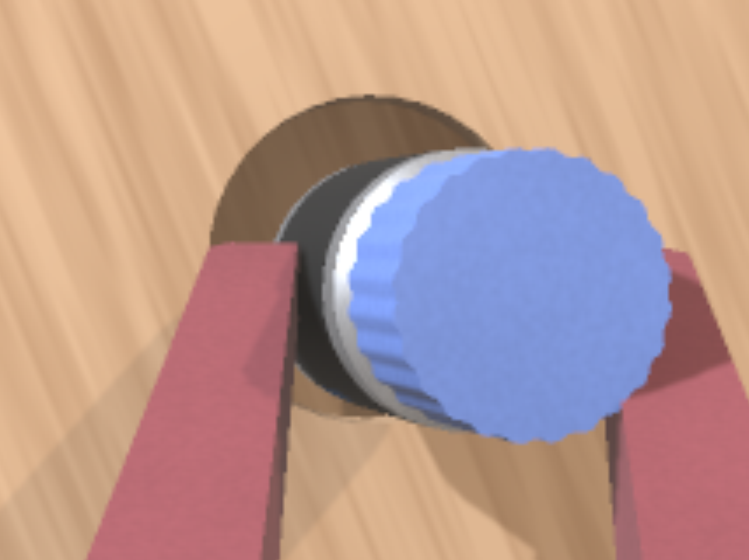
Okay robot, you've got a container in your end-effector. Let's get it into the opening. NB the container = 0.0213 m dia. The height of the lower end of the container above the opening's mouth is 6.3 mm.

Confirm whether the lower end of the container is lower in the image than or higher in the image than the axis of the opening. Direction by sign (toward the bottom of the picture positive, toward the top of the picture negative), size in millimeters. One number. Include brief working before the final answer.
Leading end at (382, 284), opening at (373, 260)
Gap along the axis ≈ 6.3 mm
Pushed straight in, it lands at (373, 283)
Its miss has a component of 23.0 px toward the bottom of the picture
Scale that way ≈ 11.13 px/mm
Offset = 23.0 / 11.13 = 2.1 mm
=> 2.1
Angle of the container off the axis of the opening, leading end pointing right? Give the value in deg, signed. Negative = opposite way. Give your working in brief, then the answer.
Leading end at (382, 284)
30 mm back along its center line: (491, 292)
If it were straight, that would be at (431, 289)
The difference has a component of 61.3 px right
At about 13.66 px/mm, that's 61.3 / 13.66 = 4.5 mm
Its tail end leans asin(4.5 / 30) = 9° that way, so its leading end points left
=> -9
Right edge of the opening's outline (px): (535, 260)
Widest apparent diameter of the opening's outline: 329 px
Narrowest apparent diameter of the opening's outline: 324 px
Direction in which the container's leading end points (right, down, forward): [-0.28, -0.03, 0.96]
